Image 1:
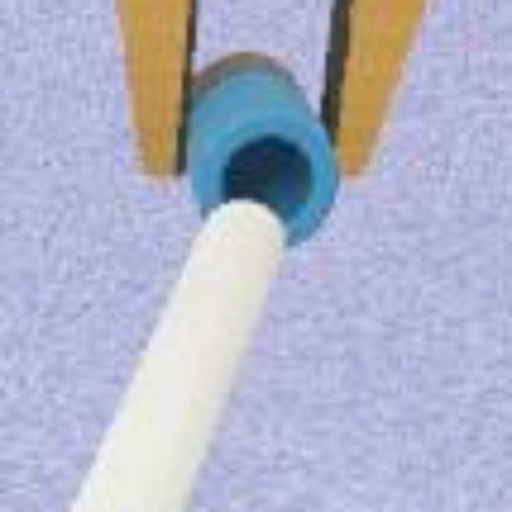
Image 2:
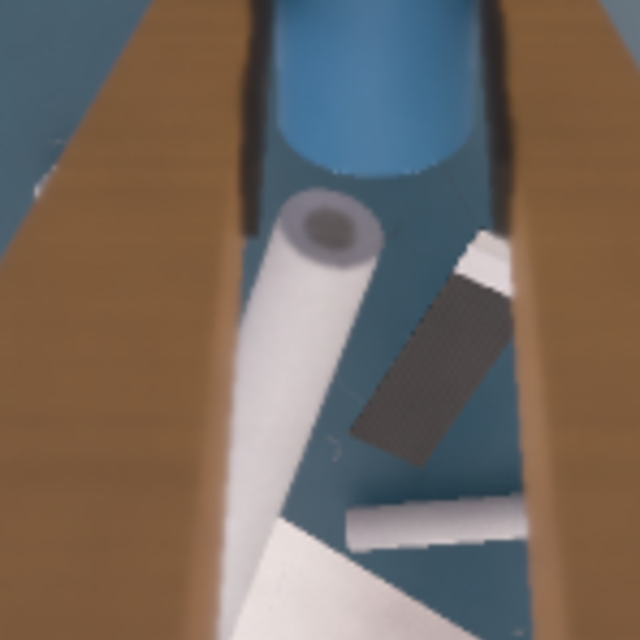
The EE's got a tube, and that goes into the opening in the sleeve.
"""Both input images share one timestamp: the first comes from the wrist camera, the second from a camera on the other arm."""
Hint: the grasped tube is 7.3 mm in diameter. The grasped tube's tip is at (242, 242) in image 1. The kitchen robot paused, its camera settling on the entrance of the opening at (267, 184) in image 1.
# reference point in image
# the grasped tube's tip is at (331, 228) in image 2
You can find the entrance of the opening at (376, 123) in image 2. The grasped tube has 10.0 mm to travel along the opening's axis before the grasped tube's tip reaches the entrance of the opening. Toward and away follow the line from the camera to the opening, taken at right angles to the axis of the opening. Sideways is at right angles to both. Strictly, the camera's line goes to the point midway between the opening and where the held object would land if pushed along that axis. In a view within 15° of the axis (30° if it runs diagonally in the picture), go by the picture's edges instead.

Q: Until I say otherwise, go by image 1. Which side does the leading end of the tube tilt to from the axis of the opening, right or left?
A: right
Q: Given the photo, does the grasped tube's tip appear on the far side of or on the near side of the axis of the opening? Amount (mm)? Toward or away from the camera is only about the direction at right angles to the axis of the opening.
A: far side, 0.6 mm
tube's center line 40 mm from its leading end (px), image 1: (147, 464)
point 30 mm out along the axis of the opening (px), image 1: (311, 290)
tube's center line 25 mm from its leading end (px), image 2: (247, 461)
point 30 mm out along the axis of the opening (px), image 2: (376, 472)
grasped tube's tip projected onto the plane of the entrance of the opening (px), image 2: (329, 104)
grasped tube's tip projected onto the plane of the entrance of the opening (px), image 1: (230, 209)
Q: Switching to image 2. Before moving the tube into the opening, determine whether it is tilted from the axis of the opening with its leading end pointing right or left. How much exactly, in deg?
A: right, 15 degrees
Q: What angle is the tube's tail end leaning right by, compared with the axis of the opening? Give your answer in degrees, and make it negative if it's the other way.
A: -15
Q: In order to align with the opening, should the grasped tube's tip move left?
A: no
